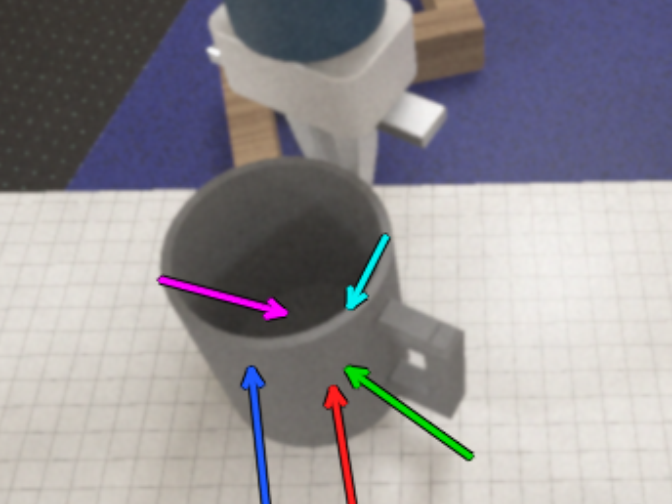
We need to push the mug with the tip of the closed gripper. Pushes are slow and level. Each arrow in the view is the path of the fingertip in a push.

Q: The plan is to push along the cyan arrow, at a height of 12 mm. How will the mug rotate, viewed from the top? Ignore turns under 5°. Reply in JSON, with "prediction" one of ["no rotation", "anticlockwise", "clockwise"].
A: {"prediction": "no rotation"}

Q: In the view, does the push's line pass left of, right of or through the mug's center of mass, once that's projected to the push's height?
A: Through it

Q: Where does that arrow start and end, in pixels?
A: From (385, 237) to (350, 306)
